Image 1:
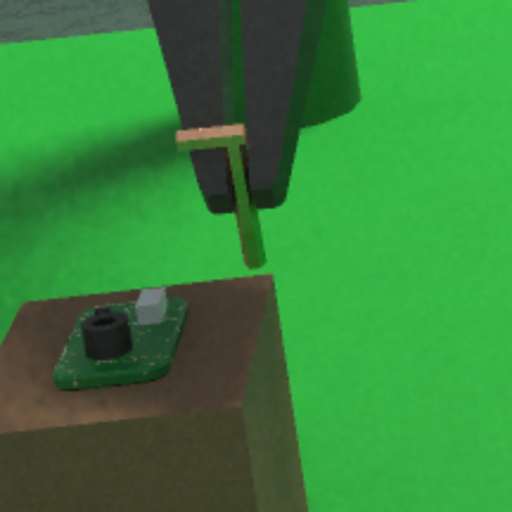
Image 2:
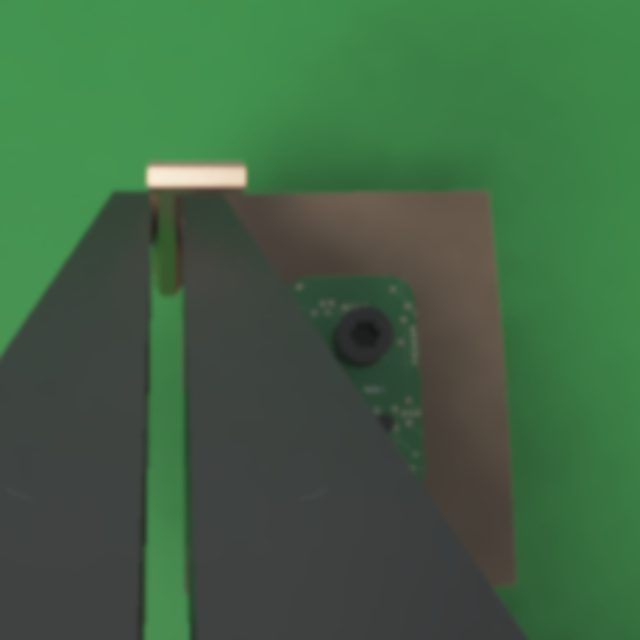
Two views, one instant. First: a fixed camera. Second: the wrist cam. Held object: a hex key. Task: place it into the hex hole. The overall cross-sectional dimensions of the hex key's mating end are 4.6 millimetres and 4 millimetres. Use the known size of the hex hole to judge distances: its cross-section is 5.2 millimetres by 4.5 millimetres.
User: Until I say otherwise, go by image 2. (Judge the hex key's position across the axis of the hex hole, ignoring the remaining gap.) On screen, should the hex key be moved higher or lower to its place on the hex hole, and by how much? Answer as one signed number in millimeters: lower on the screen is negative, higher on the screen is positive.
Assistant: -6.2 mm
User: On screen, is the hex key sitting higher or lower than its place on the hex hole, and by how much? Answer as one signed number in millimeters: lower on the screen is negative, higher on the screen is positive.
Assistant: +6.2 mm
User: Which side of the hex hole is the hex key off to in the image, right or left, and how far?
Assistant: Left, 34.0 mm
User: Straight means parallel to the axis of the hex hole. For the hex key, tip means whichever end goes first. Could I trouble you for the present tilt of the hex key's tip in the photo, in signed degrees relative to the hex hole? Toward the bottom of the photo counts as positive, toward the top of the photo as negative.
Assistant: +15.1°
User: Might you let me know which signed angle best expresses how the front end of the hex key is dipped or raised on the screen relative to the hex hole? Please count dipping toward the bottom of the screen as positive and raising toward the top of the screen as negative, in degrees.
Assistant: +15.1°
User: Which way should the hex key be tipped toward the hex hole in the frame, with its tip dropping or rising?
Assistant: rising
